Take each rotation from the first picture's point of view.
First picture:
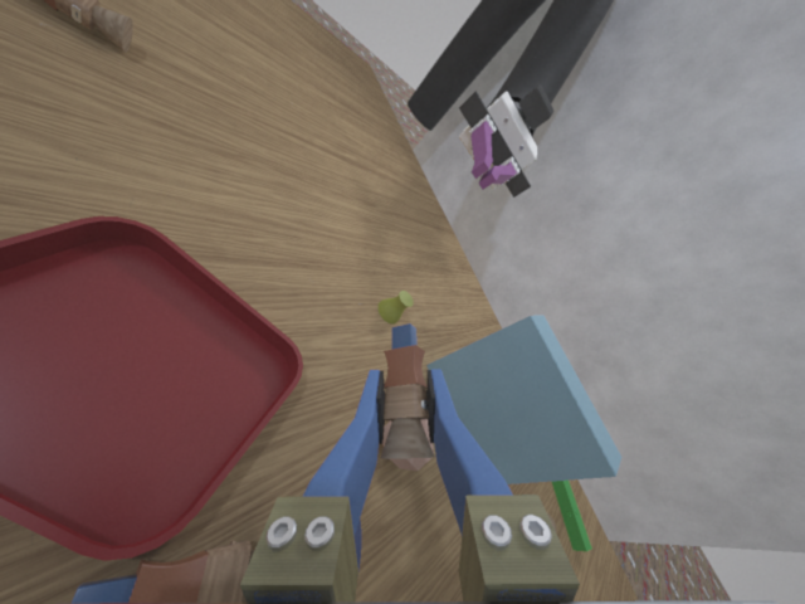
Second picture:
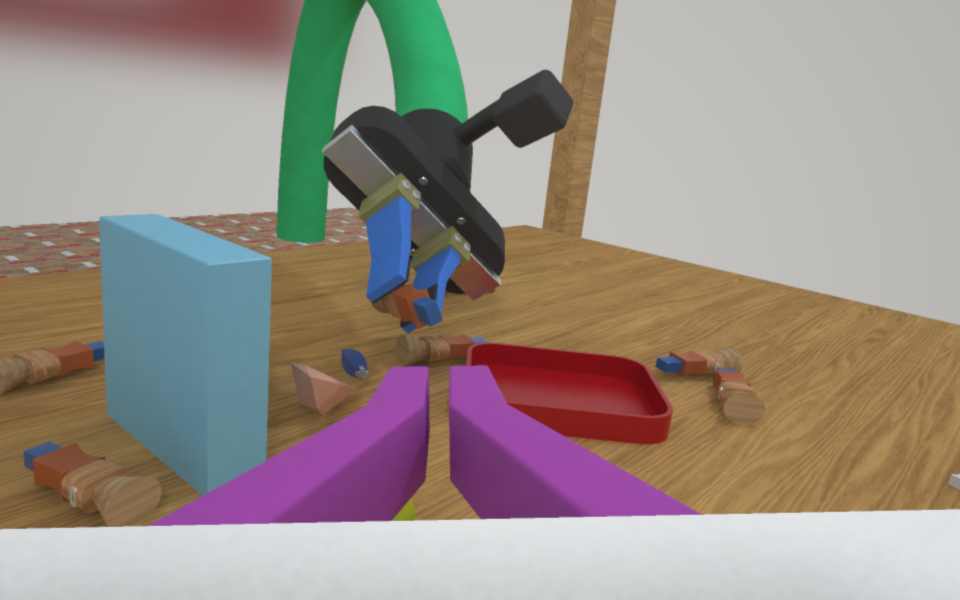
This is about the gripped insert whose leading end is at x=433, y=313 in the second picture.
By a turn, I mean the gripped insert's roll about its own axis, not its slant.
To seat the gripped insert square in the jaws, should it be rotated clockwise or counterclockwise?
Clockwise
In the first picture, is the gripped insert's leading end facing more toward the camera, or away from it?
Away
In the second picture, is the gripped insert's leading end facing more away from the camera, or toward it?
Toward
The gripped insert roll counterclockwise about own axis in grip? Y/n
Yes
